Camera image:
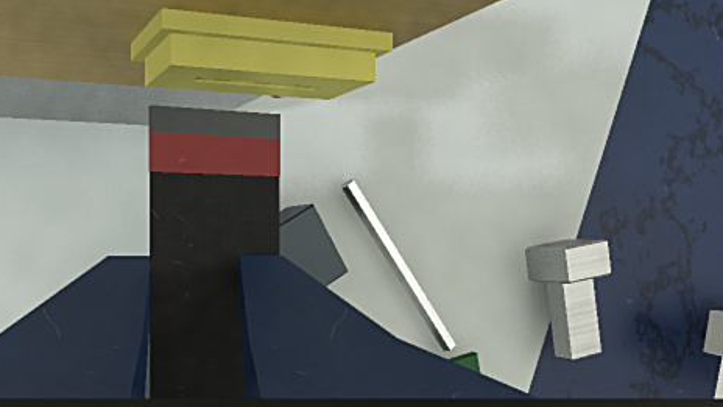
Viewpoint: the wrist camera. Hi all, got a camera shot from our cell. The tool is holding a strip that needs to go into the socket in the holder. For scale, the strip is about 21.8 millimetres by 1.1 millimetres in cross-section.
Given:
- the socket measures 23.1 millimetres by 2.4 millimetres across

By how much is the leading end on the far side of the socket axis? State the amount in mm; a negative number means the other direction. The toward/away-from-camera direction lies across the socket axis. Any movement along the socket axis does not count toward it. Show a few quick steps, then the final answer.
Leading end at (216, 110), socket at (258, 84)
Gap along the axis ≈ 7.5 mm
Pushed straight in, it lands at (216, 62)
Its miss has a component of 22.5 px nearer to the camera
Scale that way ≈ 1.43 px/mm
Offset = 22.5 / 1.43 = 15.7 mm
Final answer: -15.7
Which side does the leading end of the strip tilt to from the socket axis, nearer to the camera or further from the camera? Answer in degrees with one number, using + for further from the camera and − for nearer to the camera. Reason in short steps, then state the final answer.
If it were straight, the strip would be seen about 79° from end-on
It's seen about 79° from end-on
Its tail end leans 79 - 79 = 0°
Final answer: 0
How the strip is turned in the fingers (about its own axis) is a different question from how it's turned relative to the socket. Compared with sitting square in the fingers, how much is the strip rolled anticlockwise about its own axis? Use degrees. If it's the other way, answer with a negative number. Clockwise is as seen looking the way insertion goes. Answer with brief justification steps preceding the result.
Across its leading end, its midline runs from (149, 105) to (279, 114)
Square in the fingers, that would run from (147, 110) to (286, 110)
So it's rolled about 20° clockwise
Final answer: -20
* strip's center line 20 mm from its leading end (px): (216, 238)
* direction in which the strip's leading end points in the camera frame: [0.00, -1.00, -0.01]
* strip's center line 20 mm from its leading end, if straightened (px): (216, 238)
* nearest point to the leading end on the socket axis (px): (258, 126)
